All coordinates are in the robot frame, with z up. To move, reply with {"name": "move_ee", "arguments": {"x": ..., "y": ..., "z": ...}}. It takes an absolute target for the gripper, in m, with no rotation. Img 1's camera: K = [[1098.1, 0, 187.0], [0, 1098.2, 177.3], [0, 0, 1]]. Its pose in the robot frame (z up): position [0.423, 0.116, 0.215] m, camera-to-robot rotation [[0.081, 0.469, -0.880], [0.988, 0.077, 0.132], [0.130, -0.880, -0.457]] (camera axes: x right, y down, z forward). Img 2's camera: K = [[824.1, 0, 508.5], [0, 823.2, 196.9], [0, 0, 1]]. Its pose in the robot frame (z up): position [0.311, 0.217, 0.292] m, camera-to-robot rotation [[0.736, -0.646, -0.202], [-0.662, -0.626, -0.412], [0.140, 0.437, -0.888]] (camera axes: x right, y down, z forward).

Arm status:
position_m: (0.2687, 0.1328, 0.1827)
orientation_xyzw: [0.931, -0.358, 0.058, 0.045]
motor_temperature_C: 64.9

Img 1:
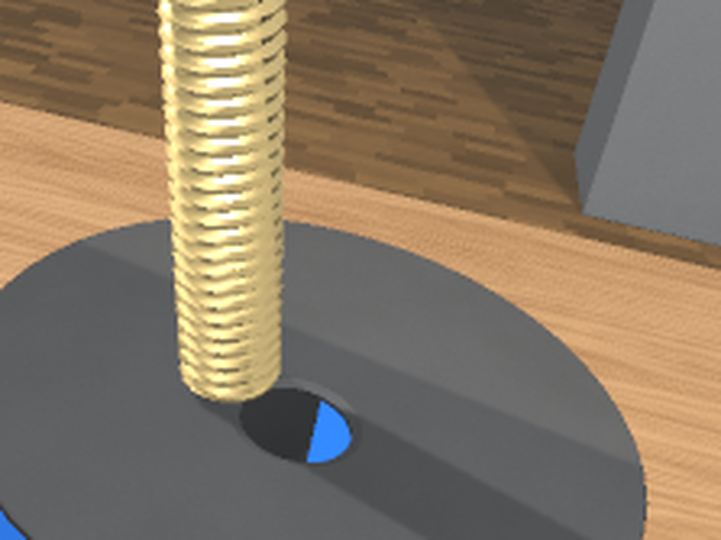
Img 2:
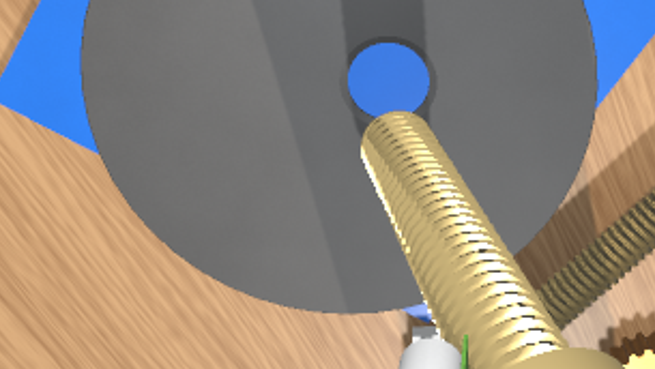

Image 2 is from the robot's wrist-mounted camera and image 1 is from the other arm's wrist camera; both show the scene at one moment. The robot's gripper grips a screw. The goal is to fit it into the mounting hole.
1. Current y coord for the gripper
0.1328
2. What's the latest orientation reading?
[0.931, -0.358, 0.058, 0.045]
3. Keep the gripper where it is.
{"name": "move_ee", "arguments": {"x": 0.2687, "y": 0.1328, "z": 0.1827}}
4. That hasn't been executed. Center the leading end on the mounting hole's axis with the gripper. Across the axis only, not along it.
{"name": "move_ee", "arguments": {"x": 0.2782, "y": 0.1448, "z": 0.1827}}
